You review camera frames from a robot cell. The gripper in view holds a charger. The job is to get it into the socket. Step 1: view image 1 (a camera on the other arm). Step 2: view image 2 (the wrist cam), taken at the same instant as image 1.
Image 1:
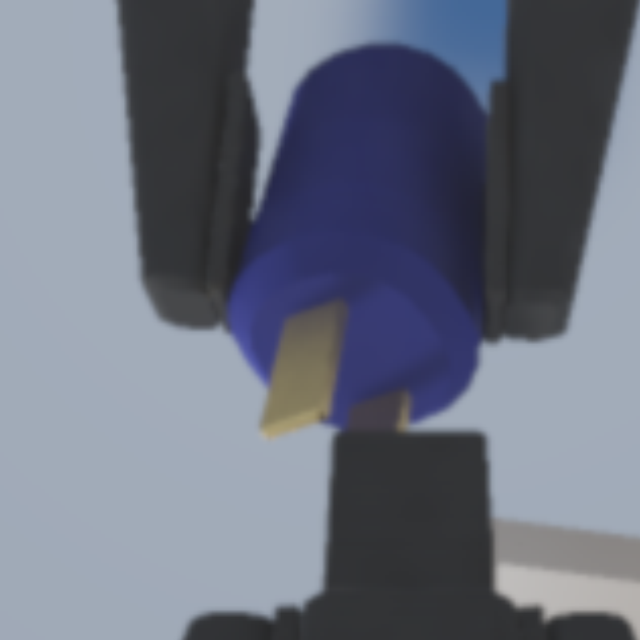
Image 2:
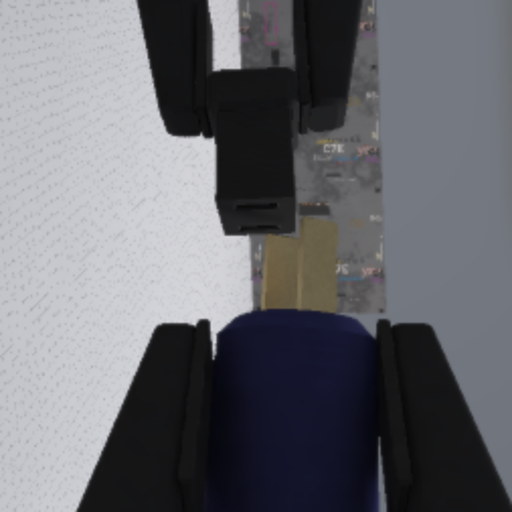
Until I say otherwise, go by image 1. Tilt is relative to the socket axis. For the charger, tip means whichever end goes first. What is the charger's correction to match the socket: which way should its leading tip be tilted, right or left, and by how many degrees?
Right, 6 degrees

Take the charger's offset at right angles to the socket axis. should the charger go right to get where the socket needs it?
yes

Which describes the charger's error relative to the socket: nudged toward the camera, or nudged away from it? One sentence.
It's nudged toward the camera.

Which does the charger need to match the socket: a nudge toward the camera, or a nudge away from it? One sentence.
It needs a nudge away from the camera.

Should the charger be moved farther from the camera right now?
Yes
